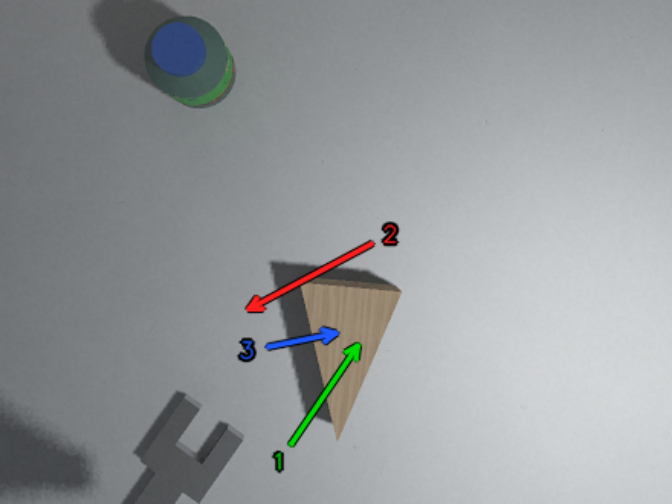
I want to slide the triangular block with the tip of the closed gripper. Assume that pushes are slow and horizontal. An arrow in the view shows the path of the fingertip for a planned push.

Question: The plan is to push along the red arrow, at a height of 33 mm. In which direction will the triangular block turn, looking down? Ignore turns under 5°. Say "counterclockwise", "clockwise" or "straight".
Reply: counterclockwise
